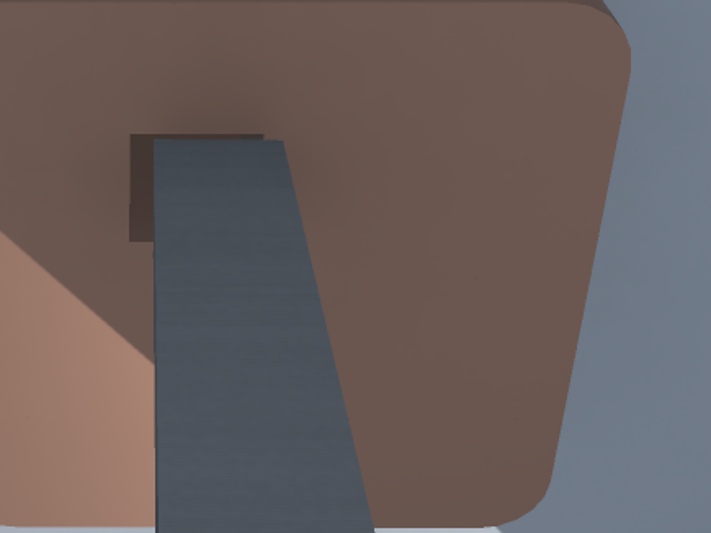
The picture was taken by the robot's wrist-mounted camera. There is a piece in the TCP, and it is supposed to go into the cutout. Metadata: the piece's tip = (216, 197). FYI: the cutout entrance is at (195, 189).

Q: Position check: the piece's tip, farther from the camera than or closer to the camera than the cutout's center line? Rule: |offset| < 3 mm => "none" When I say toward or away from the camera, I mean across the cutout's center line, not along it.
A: none

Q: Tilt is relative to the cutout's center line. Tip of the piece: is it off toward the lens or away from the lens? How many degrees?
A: Away from the lens, 10°

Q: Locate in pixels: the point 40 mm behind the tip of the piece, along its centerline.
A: (241, 423)

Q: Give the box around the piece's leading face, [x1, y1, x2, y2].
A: [153, 138, 282, 254]

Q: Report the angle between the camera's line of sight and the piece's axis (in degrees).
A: 26°

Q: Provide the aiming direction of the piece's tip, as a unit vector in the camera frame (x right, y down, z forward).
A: [0.03, -0.30, 0.95]

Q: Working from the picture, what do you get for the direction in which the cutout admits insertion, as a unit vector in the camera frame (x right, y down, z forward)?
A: [0.01, -0.46, 0.89]

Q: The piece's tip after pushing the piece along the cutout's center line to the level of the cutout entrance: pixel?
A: (215, 183)

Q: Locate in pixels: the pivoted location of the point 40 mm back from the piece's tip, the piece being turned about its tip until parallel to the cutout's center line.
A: (250, 494)

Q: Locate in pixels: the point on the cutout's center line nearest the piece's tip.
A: (196, 202)

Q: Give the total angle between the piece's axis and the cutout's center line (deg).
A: 10°
